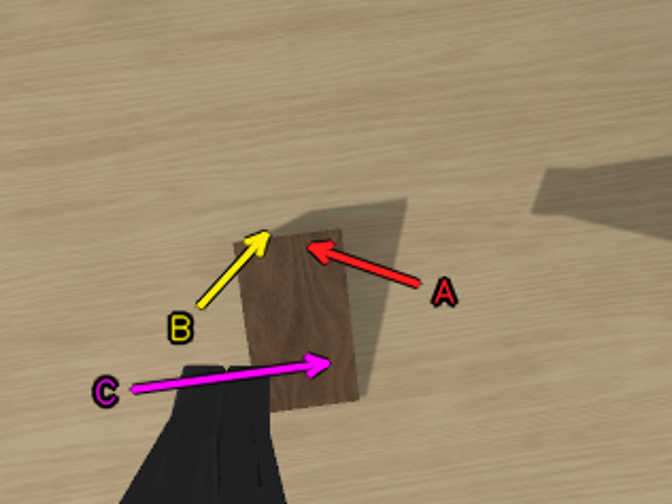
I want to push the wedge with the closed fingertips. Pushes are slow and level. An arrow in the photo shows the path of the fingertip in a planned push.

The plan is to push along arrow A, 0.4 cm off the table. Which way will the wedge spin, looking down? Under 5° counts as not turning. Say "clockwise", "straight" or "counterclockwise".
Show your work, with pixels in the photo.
The push goes from [417, 283] to [311, 247].
In the photo, it goes mostly left.
The center of mass is at [294, 300].
The push's line passes above the center of mass.
Pushing left, above the center of mass, turns it counterclockwise.
Answer: counterclockwise
